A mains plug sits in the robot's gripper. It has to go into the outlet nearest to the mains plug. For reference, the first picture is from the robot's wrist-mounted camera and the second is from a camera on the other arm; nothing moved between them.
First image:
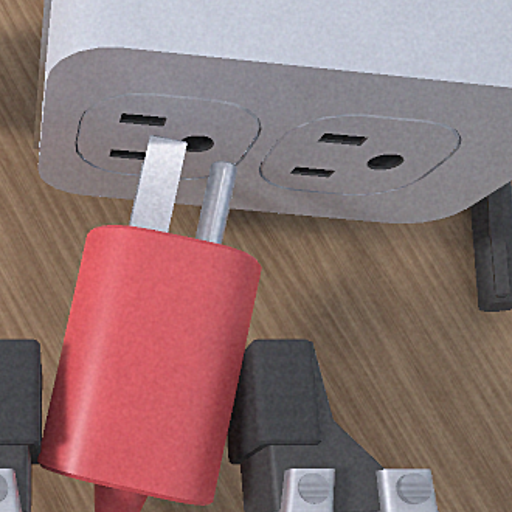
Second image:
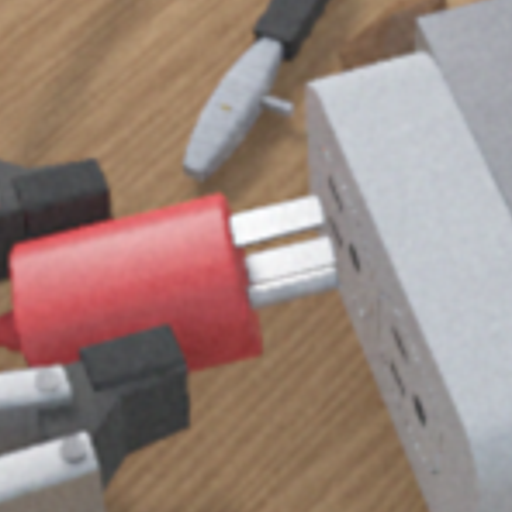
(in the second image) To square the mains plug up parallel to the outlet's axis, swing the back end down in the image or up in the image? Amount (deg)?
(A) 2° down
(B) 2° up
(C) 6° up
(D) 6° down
A
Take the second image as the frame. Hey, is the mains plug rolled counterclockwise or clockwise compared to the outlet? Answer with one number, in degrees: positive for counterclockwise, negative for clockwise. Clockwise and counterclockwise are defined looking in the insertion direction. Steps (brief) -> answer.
Across its tip, its midline runs from (325, 219) to (340, 286)
Matched to the outlet, that would run from (325, 217) to (341, 288)
So it's rolled about 4° counterclockwise
Answer: 4
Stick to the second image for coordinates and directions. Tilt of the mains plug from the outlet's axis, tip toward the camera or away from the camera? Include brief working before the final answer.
If it were straight, the mains plug would be seen about 80° from end-on
It's seen about 92° from end-on
Its back end leans 92 - 80 = 12° away from the camera, so its tip points toward the camera
Answer: toward
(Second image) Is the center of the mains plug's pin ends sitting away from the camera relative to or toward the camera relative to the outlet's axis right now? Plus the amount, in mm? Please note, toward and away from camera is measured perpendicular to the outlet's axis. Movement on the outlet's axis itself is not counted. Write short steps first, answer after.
The second image: tip at (332, 252), outlet at (344, 234)
The first image: tip at (192, 158), outlet at (164, 141)
Let g be the gap along the axis, d the offset away from the second image's camera, and s the offset downward in the second image
s ≈ 2.7 mm
In the second image it looks 3.1 mm out along the axis: 0.98 g + 0.18 d = 3.1
In the first image it looks 5.0 mm across the axis (right is positive): -0.71 d + 0.7 s = 5.0
Solving: g = 4.0 mm, d = -4.4 mm
Answer: 4.4 mm toward
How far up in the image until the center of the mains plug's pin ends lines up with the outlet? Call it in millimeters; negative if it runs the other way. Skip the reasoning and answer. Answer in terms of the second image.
2.7
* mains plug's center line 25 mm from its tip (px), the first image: (162, 294)
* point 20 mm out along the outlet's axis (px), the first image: (160, 245)
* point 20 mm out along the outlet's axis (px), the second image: (244, 263)
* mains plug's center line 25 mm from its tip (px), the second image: (204, 284)
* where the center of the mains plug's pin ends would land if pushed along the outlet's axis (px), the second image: (352, 246)
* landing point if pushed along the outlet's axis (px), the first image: (192, 137)
